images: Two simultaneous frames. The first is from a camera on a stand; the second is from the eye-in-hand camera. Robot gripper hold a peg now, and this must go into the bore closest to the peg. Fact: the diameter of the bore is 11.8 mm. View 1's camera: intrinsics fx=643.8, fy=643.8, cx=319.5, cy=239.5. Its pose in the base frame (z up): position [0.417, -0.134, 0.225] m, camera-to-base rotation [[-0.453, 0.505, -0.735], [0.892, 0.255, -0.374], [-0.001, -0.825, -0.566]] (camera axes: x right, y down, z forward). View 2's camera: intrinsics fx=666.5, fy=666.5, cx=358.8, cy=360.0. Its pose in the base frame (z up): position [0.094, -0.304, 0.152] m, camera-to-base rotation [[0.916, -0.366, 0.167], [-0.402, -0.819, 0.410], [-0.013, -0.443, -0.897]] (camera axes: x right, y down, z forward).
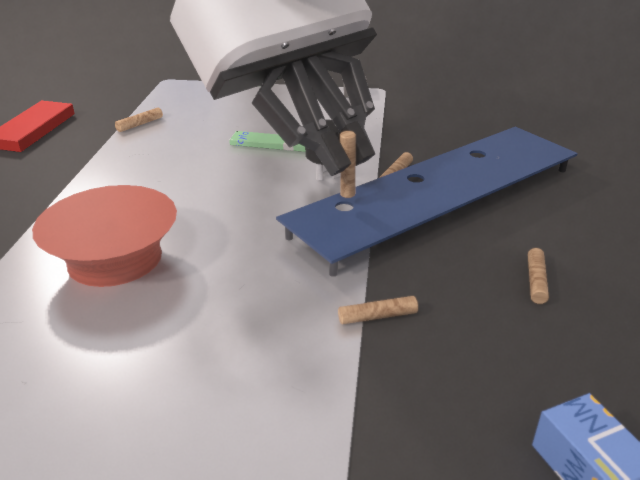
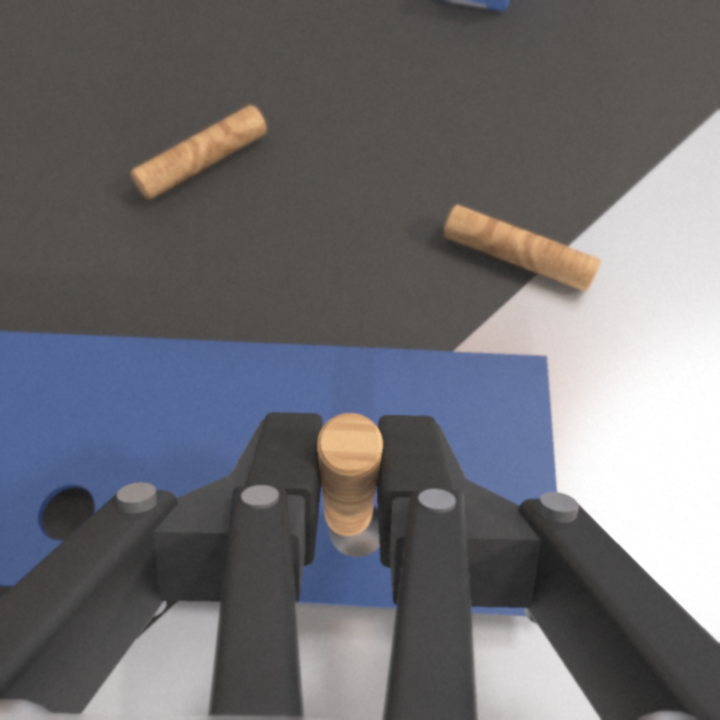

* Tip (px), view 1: (347, 194)
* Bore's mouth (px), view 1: (344, 206)
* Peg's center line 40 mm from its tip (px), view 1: (347, 135)
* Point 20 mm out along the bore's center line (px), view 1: (345, 178)
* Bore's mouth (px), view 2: (357, 527)
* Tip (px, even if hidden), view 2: (348, 512)
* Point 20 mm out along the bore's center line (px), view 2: (355, 503)
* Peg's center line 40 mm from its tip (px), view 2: (349, 445)
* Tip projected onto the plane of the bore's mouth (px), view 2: (349, 522)
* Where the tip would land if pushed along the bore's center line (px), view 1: (347, 206)
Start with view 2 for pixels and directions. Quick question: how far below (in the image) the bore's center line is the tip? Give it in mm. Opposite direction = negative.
-1.1
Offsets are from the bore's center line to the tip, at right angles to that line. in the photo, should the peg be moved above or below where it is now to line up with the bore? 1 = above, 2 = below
2
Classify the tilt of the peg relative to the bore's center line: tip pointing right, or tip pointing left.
Left
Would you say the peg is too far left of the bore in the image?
Yes
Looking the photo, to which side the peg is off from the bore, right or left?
Left
